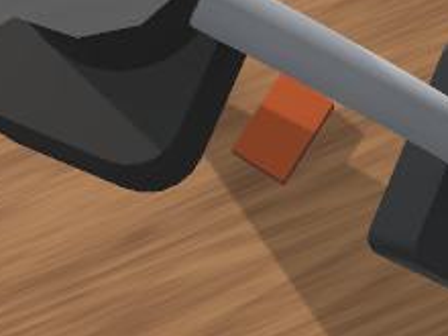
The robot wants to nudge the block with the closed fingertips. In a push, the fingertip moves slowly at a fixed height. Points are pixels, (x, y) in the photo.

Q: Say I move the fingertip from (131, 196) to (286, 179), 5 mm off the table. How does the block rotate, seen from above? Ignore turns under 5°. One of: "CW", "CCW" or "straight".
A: CCW
